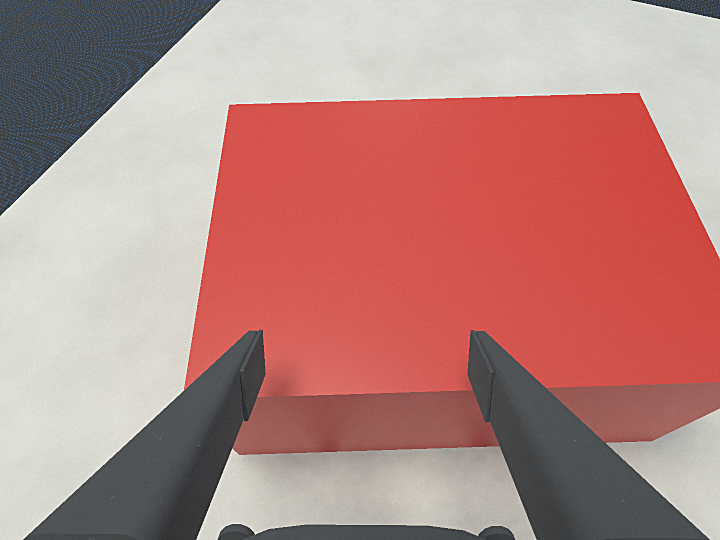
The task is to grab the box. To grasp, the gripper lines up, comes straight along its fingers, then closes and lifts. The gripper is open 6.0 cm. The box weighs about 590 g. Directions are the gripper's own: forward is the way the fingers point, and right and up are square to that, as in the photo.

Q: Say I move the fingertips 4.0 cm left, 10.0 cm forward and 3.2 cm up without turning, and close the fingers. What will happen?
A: A finger hits the box on the way in.

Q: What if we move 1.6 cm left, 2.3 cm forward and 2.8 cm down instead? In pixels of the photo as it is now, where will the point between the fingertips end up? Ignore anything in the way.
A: (321, 391)

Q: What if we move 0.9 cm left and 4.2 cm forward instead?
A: (342, 299)
